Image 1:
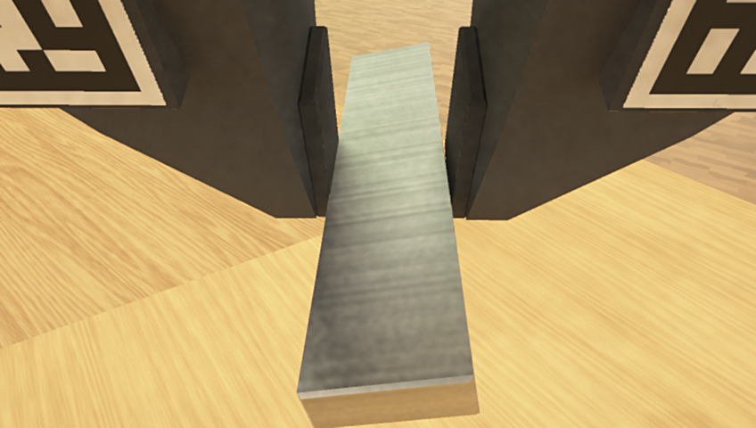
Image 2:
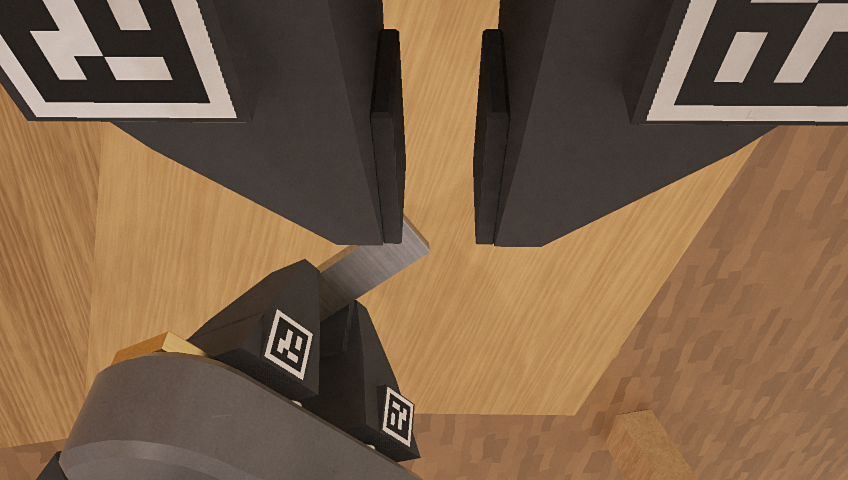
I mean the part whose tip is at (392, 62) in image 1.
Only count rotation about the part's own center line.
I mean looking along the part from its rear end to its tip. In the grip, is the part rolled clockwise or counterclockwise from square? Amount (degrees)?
counterclockwise, 11.2°
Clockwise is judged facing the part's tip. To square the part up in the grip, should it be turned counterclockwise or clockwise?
counterclockwise
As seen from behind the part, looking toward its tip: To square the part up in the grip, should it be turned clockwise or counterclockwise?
clockwise
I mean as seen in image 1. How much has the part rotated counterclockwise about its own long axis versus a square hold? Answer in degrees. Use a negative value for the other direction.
+11.2
